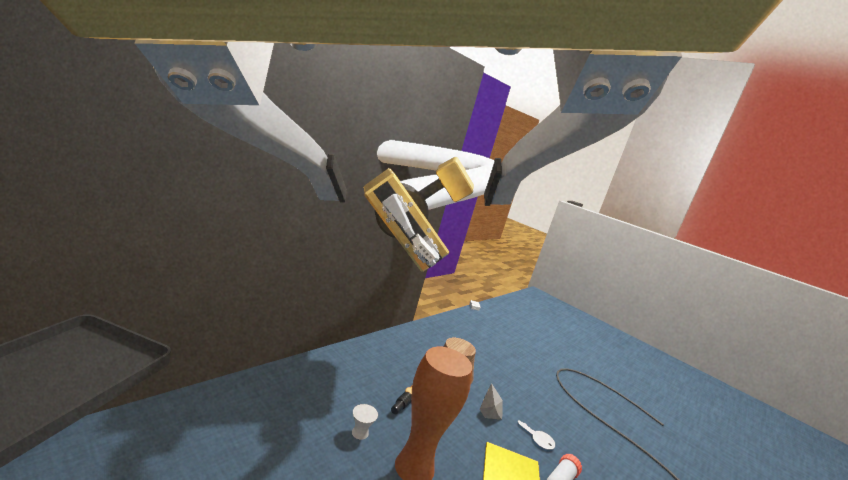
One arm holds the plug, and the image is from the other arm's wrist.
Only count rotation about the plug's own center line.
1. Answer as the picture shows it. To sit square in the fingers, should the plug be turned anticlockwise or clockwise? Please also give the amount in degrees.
6 degrees clockwise
